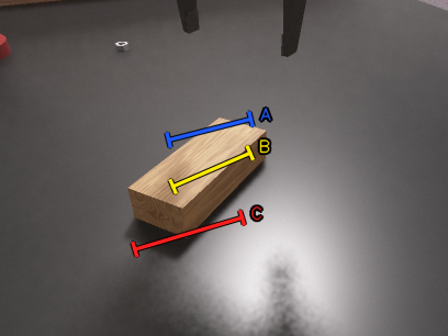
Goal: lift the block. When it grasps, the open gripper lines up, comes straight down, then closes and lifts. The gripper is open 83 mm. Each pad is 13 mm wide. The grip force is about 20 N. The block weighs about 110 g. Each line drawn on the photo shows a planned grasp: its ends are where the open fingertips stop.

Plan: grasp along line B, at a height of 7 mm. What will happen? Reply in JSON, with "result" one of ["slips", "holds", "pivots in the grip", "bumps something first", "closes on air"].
{"result": "bumps something first"}
